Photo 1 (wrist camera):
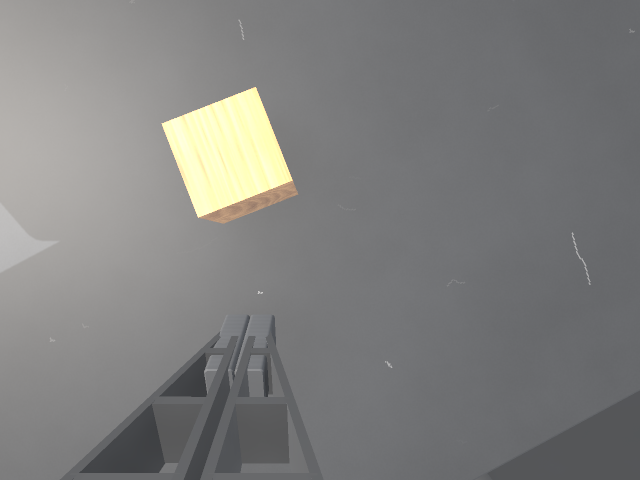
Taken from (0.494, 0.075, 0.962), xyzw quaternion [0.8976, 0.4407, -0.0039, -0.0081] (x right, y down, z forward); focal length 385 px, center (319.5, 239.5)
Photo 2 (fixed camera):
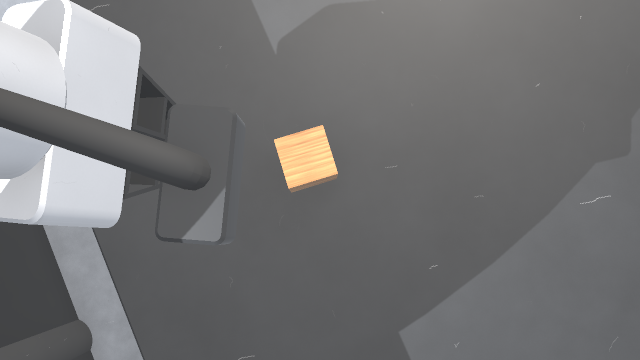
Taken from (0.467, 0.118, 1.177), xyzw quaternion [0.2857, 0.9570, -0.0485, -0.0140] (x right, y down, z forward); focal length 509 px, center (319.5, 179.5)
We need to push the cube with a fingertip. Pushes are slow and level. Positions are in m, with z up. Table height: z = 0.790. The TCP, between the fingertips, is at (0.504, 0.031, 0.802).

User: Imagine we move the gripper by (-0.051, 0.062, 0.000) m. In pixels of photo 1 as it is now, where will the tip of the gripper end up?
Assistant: (294, 142)

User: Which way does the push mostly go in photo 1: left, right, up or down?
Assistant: up

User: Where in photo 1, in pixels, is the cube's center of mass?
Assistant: (237, 163)

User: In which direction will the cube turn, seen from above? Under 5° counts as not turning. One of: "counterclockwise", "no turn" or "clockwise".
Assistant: counterclockwise
